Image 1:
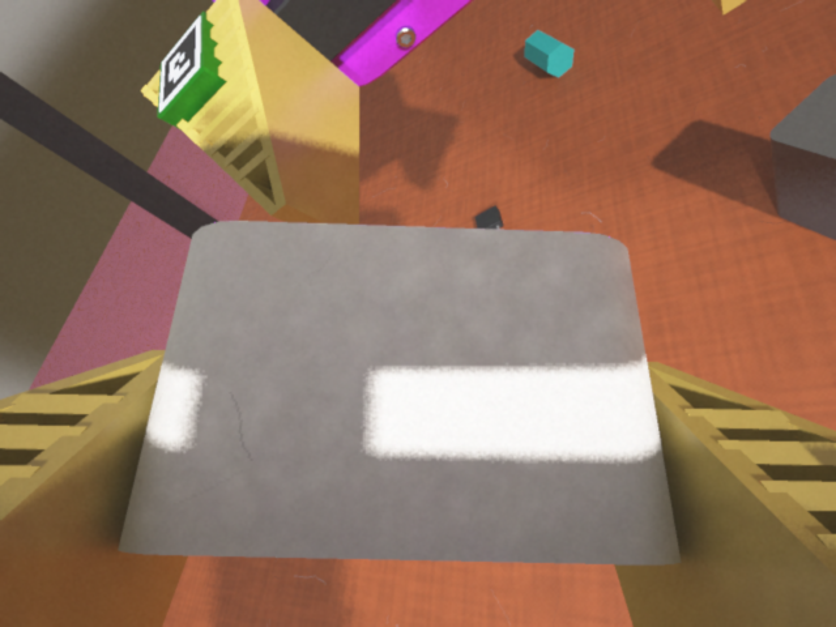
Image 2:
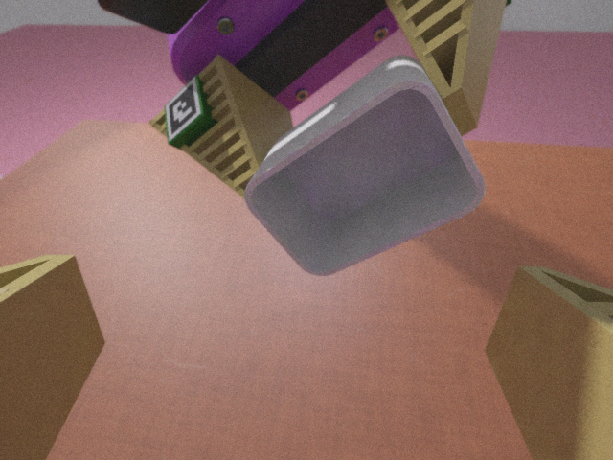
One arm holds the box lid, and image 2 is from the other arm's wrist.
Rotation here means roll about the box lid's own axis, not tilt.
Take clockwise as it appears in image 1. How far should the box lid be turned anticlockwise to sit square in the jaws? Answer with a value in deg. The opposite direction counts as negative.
0
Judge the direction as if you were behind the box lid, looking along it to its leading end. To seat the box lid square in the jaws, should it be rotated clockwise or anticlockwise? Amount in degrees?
0°
